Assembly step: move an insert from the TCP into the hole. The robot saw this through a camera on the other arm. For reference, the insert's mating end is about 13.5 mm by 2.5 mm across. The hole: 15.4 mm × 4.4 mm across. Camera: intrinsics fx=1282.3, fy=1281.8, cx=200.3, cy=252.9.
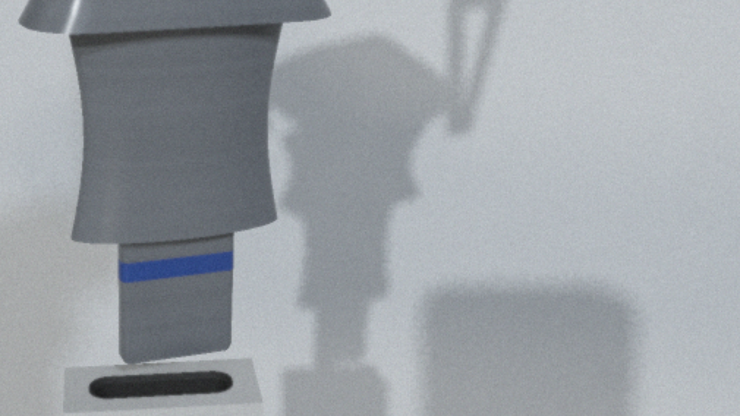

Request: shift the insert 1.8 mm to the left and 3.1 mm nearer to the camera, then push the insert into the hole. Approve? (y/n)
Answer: No. Turn the insert 16° clockwise, as seen from its back end. Then make that move, and guide it straight in.

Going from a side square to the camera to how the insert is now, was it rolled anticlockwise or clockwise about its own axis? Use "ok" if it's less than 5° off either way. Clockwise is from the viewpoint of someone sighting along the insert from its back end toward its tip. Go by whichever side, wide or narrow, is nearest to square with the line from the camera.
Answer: anticlockwise
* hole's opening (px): (161, 384)
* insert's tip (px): (175, 353)
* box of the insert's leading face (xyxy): [122, 342, 227, 363]
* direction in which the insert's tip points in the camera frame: [-0.01, 0.93, 0.36]
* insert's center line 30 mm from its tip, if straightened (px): (168, 103)
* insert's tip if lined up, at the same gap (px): (160, 365)
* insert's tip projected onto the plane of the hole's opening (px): (176, 371)
